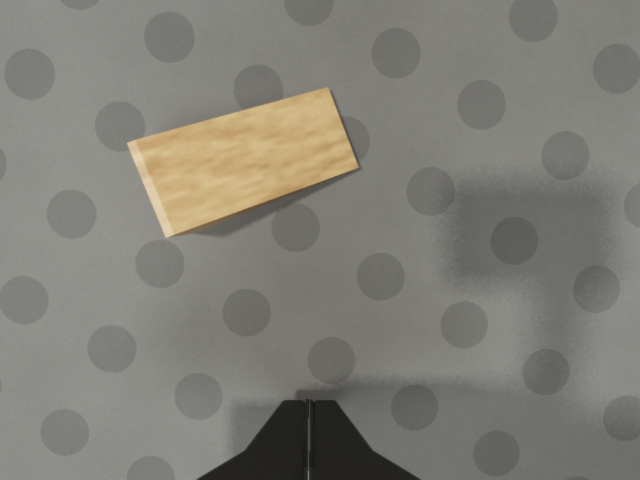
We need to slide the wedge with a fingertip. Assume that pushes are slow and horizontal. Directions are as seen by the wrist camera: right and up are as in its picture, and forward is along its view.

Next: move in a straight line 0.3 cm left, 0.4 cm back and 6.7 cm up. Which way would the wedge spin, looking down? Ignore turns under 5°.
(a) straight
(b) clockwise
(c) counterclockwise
c

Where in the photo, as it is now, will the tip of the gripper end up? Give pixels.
(295, 164)

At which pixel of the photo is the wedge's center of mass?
(233, 167)

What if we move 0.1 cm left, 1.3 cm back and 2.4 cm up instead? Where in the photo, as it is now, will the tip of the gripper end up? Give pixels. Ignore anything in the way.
(302, 335)

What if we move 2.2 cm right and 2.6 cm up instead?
(392, 316)

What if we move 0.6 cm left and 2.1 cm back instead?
(281, 452)

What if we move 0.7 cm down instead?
(308, 439)
